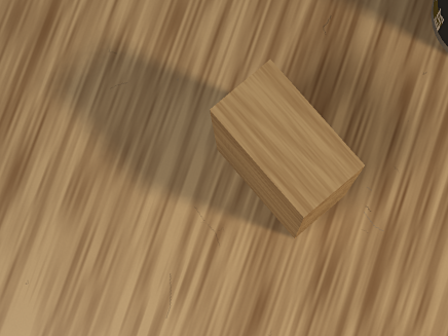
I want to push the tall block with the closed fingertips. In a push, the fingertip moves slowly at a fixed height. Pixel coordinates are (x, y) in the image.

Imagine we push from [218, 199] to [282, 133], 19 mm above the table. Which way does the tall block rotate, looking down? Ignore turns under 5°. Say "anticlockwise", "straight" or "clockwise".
clockwise
